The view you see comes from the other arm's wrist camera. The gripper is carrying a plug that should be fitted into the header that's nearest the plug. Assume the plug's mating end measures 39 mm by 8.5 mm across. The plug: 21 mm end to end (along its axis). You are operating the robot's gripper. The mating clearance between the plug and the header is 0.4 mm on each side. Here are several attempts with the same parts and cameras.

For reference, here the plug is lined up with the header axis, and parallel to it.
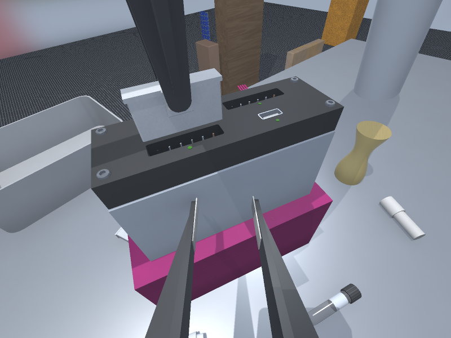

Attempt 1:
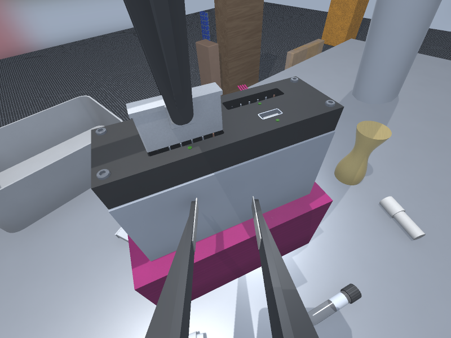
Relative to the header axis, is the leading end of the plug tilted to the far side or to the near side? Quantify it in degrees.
0°
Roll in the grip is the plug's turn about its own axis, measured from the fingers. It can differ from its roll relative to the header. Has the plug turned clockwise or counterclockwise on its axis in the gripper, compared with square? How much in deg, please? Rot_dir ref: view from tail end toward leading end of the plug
0°
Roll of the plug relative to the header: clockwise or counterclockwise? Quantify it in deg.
0°
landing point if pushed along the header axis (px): (185, 139)
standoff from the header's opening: 2 mm

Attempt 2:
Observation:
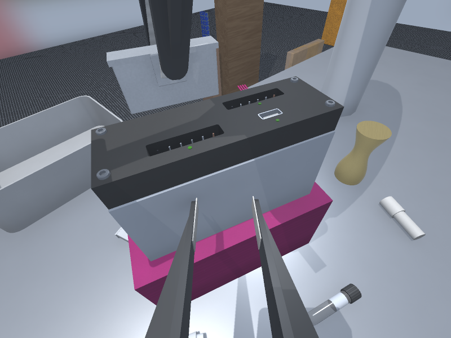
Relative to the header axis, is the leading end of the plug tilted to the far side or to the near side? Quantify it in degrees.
0°
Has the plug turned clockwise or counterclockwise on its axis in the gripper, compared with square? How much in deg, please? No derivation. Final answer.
clockwise, 7°
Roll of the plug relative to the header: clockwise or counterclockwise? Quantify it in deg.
clockwise, 2°
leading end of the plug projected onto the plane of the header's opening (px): (184, 136)
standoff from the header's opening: 21 mm

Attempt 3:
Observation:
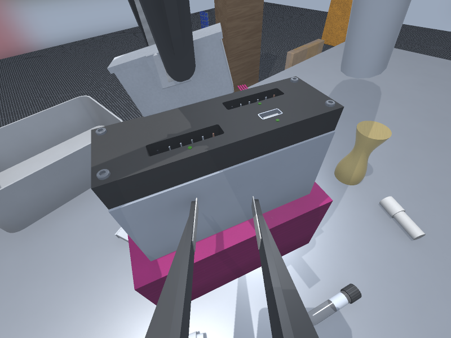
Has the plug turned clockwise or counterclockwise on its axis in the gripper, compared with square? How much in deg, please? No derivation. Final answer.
clockwise, 27°
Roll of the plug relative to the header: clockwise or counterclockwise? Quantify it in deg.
clockwise, 21°
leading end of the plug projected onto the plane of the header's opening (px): (196, 144)
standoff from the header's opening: 24 mm

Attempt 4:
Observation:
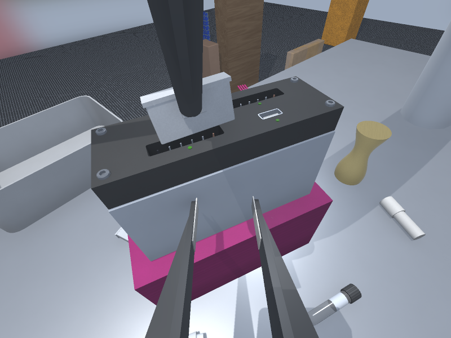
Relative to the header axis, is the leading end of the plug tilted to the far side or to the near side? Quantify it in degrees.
near side, 7°
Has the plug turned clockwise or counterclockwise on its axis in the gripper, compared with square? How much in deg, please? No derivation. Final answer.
counterclockwise, 14°
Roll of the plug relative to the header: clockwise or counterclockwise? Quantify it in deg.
clockwise, 1°
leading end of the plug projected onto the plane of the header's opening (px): (198, 133)
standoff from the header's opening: 4 mm

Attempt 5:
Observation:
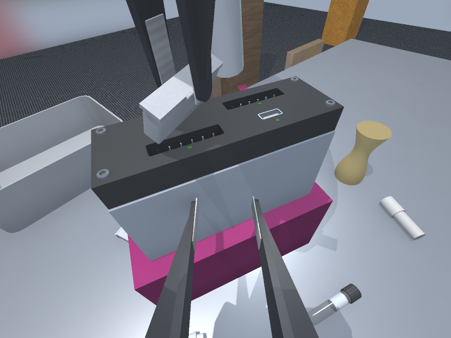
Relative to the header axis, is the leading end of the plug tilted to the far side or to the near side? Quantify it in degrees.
far side, 27°
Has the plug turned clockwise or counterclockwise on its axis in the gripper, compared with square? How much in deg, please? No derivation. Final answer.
clockwise, 11°
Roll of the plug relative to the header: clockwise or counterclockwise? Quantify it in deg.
counterclockwise, 35°
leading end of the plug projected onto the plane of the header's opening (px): (184, 134)
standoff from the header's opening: 13 mm

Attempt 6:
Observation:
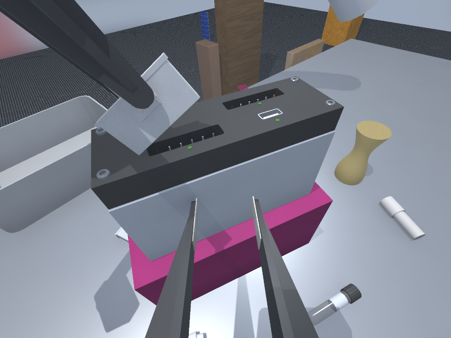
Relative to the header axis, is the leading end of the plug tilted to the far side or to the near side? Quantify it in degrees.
near side, 15°
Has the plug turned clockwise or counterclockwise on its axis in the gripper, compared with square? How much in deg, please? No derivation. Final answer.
clockwise, 20°
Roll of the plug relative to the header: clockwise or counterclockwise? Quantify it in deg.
clockwise, 3°
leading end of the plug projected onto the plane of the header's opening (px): (173, 143)
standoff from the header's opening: 11 mm

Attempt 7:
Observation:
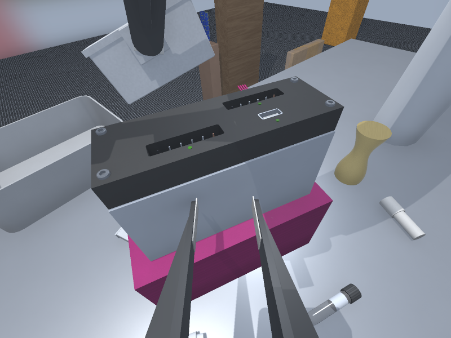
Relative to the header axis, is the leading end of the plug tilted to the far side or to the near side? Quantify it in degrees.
near side, 7°
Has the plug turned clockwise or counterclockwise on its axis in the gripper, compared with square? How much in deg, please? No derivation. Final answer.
counterclockwise, 9°
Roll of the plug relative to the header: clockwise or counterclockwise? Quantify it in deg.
clockwise, 8°
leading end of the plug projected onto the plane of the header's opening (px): (185, 139)
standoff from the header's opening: 32 mm
